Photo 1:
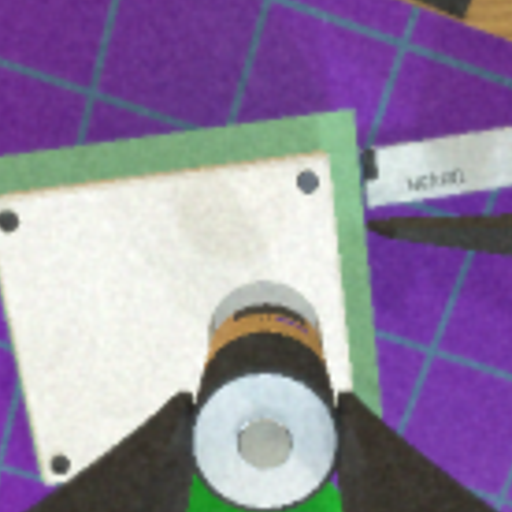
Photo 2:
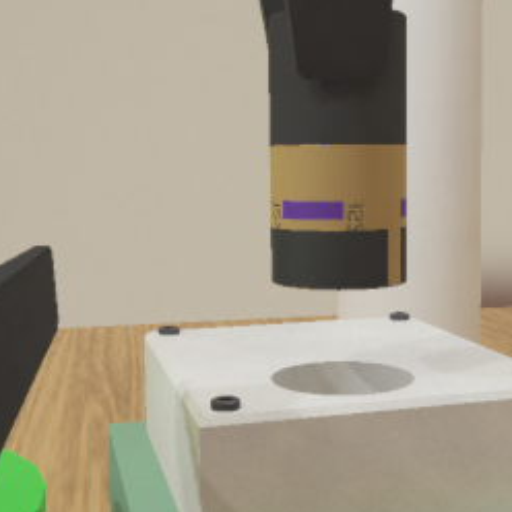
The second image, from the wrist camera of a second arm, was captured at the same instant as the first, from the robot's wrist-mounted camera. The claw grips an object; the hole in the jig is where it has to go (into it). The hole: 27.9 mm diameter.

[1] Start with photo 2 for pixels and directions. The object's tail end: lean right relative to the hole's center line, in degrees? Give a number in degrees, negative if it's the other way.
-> 0
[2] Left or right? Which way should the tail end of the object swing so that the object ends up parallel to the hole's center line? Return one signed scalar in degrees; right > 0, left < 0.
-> 0
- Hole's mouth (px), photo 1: [264, 337]
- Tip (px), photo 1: [266, 361]
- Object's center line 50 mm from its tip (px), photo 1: [264, 442]
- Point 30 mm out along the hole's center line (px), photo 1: [264, 372]
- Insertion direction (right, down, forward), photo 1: [0.00, -0.29, 0.96]
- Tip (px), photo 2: [339, 281]
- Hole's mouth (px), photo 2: [342, 377]
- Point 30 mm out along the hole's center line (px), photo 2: [341, 222]
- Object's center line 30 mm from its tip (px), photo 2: [337, 124]
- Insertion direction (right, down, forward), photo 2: [0.01, 1.00, 0.08]
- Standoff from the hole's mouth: 18.7 mm
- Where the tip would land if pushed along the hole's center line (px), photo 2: [339, 377]
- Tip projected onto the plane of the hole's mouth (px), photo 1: [266, 340]
